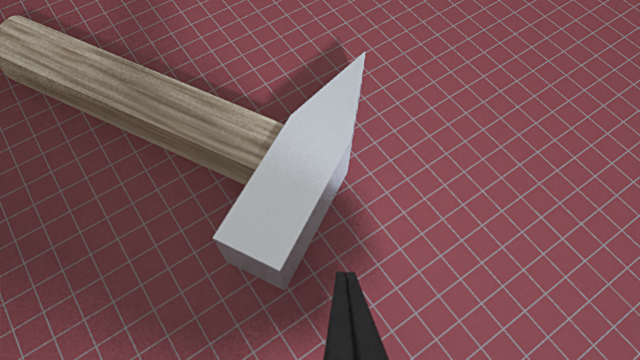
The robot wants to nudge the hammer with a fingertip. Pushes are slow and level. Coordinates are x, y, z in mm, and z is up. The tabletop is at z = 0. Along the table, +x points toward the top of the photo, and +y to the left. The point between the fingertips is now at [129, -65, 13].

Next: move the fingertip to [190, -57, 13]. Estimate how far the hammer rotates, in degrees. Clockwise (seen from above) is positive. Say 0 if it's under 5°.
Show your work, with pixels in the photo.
The push goes from [345, 286] to [321, 147].
In the photo, it goes mostly up.
The center of mass is at [285, 169].
The push's line passes right of the center of mass.
Pushing up, right of the center of mass, turns it counterclockwise.
Answer: -12

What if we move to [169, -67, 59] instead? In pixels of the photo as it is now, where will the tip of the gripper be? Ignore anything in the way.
[355, 124]

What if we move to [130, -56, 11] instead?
[320, 287]

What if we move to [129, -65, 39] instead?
[349, 264]

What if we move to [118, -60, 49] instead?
[334, 291]

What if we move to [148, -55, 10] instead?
[317, 240]

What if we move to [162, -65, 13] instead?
[343, 205]
